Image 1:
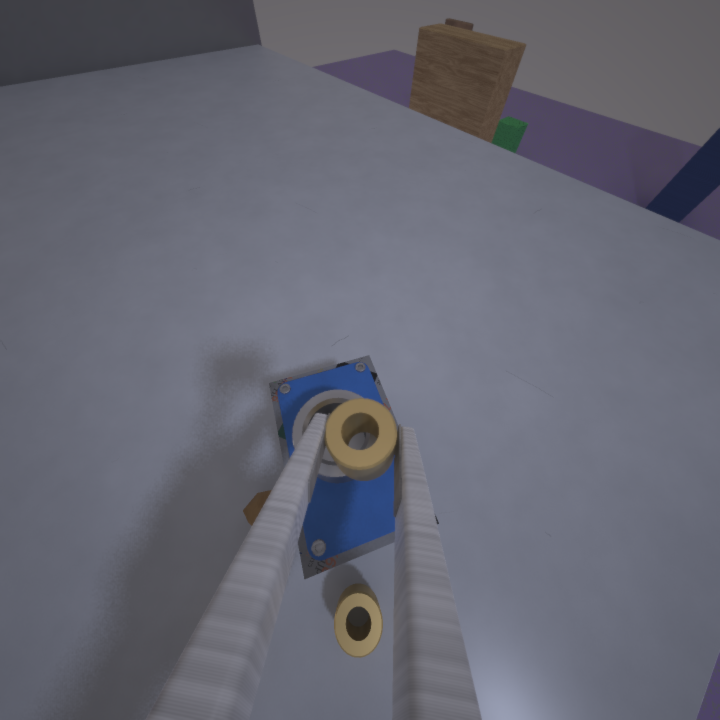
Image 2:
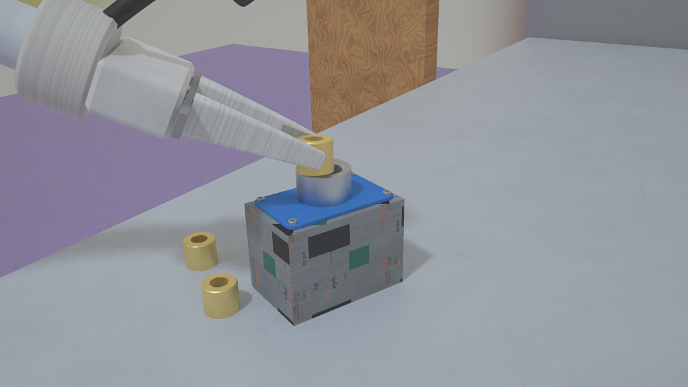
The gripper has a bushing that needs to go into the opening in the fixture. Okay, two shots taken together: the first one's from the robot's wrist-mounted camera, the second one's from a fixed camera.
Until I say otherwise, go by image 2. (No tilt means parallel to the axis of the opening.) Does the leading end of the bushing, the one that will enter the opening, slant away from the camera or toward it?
toward
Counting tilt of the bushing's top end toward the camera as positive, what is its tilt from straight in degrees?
-5.4°
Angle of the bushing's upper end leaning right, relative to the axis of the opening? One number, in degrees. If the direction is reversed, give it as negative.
1.1
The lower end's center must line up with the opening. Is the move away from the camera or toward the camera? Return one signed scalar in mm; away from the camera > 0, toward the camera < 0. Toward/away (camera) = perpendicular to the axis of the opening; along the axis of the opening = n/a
15.2
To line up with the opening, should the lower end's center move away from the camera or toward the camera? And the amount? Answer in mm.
away, 15.2 mm
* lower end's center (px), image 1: (363, 447)
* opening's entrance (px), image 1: (336, 429)
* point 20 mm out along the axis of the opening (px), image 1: (333, 415)
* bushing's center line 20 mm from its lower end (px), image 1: (360, 434)
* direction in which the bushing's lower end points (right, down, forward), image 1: [0.07, 0.55, 0.83]
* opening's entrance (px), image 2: (323, 167)
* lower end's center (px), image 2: (314, 170)
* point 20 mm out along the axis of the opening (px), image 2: (322, 143)
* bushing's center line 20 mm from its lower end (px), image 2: (314, 144)
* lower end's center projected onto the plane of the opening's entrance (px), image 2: (315, 175)
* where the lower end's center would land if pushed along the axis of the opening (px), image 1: (363, 449)
